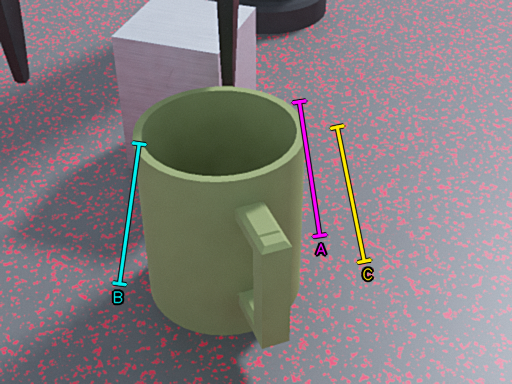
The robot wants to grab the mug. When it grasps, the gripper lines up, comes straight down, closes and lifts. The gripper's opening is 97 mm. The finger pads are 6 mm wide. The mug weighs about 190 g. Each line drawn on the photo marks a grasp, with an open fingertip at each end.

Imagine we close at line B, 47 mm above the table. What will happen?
A finger catches its edge, and pushes it aside.
